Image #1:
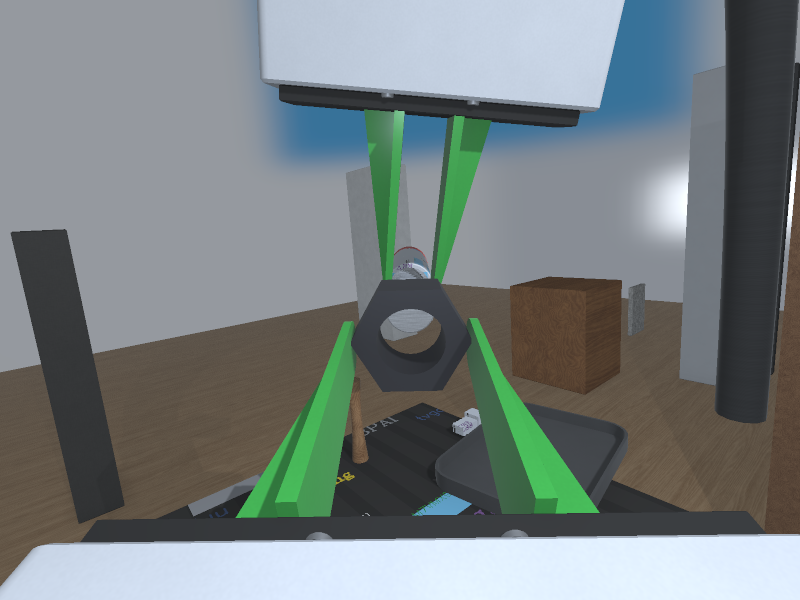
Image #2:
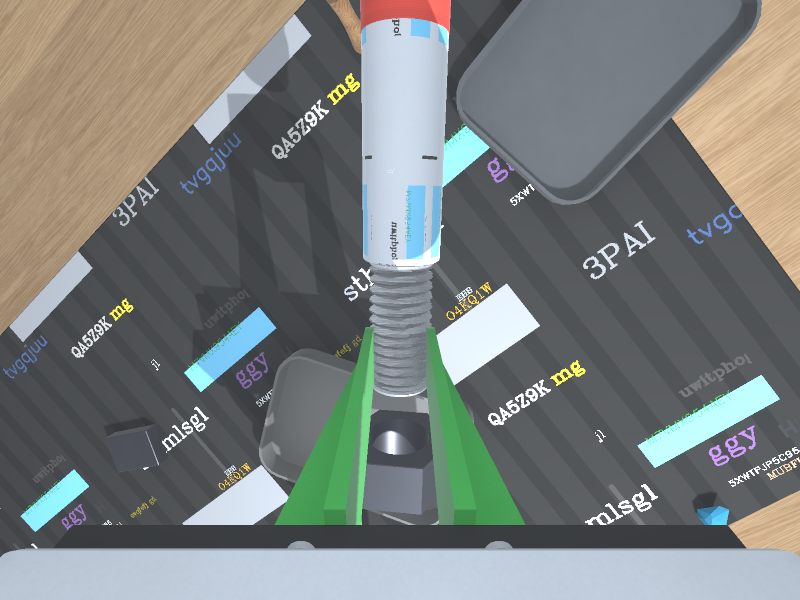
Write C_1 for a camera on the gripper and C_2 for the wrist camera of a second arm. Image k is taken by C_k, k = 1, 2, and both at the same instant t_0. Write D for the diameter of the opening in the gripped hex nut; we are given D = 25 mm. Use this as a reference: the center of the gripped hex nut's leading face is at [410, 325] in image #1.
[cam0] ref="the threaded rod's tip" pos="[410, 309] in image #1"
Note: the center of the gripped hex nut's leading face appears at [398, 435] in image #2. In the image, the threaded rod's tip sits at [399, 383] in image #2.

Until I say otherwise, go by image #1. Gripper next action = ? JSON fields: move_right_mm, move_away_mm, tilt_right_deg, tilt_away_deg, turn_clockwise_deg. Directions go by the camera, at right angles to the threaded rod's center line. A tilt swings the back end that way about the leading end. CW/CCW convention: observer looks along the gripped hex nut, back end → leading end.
{"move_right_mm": 0.0, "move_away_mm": 0.0, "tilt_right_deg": 0, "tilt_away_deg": 0, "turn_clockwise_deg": 0}
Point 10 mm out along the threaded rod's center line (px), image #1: [410, 315]
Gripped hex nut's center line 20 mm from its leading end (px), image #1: [411, 342]
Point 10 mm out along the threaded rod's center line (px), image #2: [399, 406]
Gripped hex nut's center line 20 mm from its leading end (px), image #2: [397, 476]
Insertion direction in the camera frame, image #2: [0.01, -0.96, -0.27]
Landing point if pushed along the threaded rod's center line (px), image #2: [399, 383]
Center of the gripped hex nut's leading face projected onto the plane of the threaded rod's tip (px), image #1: [410, 309]
